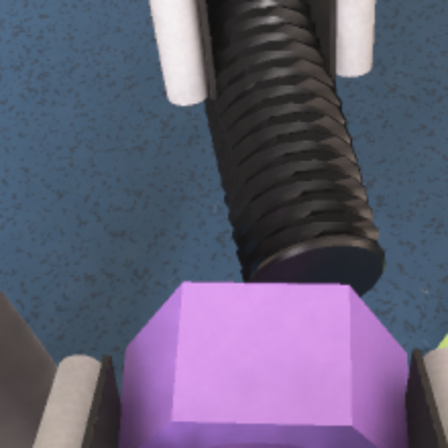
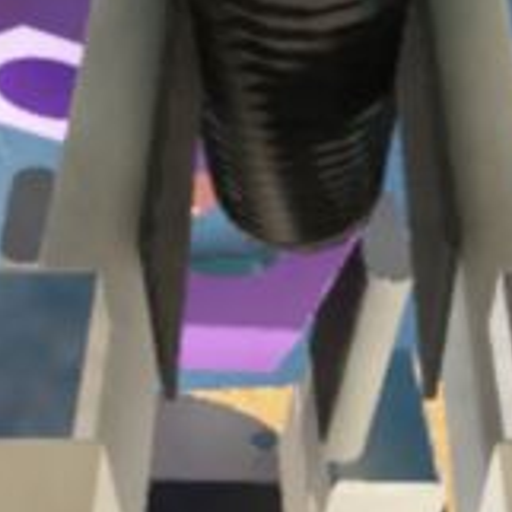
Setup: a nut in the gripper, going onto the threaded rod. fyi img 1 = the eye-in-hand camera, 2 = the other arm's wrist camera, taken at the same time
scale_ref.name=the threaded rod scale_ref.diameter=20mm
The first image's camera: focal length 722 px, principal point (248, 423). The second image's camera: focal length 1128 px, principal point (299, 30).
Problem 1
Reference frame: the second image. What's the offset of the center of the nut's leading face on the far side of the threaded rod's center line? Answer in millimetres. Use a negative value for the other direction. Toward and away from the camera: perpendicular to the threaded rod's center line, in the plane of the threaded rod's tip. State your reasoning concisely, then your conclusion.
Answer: The second image: leading end at (224, 193), threaded rod at (297, 171)
The first image: leading end at (265, 348), threaded rod at (317, 284)
Let g be the gap along the axis, d the offset away from the second image's camera, and s the offset to the right in the second image
s ≈ -8.6 mm
In the second image it looks 2.6 mm out along the axis: 0.37 g - 0.92 d - 0.08 s = 2.6
In the first image it looks 6.3 mm out along the axis: 0.88 g + 0.46 d + 0.13 s = 6.3
Solving: g = 7.9 mm, d = 1.1 mm
So: 1.1
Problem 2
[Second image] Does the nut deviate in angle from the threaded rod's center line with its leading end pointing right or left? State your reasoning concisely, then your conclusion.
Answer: Leading end at (224, 193)
10 mm back along its center line: (211, 225)
If it were straight, that would be at (229, 222)
The difference has a component of 18.1 px left
At about 8.0 px/mm, that's 18.1 / 8.0 = 2.3 mm
Its back end leans asin(2.3 / 10) = 13° that way, so its leading end points right
So: Right
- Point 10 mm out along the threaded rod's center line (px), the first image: (333, 350)
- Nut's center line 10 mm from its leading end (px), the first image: (263, 419)
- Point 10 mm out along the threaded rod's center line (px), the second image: (297, 202)
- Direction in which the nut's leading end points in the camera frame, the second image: [0.22, -0.51, -0.83]
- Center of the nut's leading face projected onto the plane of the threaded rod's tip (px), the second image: (220, 168)
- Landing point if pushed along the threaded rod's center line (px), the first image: (254, 296)
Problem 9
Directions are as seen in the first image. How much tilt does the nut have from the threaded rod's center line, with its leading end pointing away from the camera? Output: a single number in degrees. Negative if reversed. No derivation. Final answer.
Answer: 4
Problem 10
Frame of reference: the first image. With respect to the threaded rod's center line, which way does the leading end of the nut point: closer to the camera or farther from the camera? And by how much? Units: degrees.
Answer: 4° farther
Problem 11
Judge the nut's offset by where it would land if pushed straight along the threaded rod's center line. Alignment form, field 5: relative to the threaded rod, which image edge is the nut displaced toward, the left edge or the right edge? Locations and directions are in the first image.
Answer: Left edge
